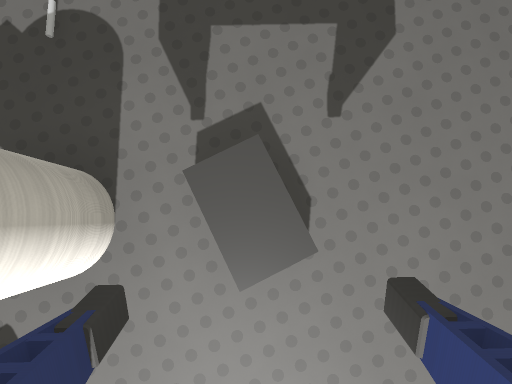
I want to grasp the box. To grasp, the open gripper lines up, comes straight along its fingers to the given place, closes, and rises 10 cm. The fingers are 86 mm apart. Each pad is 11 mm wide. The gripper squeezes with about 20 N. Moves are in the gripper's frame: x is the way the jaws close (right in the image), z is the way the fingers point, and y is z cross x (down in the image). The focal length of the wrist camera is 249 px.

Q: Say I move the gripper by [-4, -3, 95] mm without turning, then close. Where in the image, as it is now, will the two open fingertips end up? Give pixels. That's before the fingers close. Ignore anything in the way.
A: [187, 208] and [309, 205]

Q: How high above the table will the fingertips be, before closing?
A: 6 mm

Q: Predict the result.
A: It's held firmly, and lifts cleanly.

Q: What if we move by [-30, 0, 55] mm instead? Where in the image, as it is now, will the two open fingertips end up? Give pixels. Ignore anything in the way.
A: [121, 236] and [279, 232]

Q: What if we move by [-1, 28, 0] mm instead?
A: [136, 369] and [374, 362]

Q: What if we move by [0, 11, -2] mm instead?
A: [128, 335] and [384, 328]

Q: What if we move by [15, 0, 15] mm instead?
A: [185, 274] and [402, 269]

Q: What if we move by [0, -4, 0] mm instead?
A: [125, 291] and [385, 284]

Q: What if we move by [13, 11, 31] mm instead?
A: [192, 277] and [376, 272]

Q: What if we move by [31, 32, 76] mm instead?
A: [236, 265] and [366, 261]

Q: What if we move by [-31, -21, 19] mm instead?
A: [63, 224] and [285, 219]
